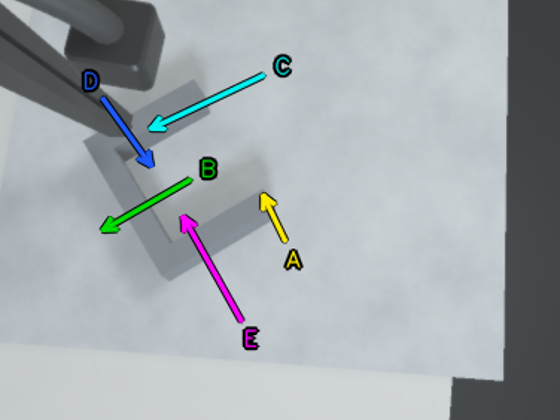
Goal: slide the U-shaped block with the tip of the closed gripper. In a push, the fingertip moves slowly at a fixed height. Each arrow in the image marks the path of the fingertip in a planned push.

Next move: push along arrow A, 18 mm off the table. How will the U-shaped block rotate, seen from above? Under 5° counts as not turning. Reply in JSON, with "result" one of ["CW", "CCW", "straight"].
{"result": "CCW"}
